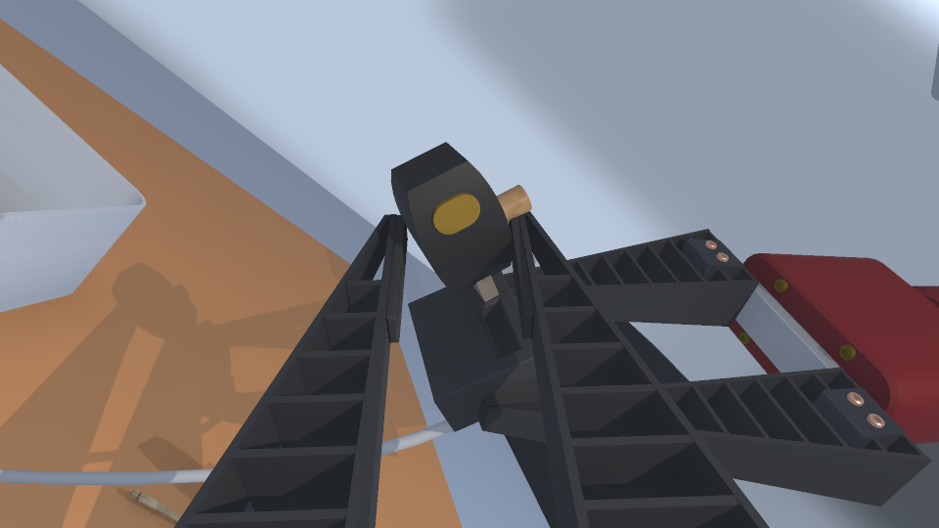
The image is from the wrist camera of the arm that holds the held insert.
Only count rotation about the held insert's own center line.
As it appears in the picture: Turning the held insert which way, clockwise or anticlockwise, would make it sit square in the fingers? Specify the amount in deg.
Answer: 19° clockwise
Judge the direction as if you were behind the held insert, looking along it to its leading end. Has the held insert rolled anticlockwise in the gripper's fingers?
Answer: Yes
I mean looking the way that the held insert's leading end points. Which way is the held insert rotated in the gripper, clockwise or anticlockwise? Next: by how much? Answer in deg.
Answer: 19° anticlockwise
